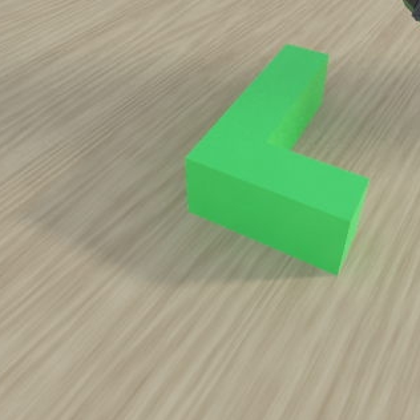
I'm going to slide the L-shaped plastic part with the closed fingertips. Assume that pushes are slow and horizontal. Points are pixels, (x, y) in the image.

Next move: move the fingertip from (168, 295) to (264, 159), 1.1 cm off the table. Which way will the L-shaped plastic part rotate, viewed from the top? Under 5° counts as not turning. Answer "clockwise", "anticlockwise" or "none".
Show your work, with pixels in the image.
In the image, it goes mostly up.
The center of mass is at (274, 147).
The push's line passes through the center of mass.
Pushing up, through the center of mass, slides it with almost no turn.
Answer: none
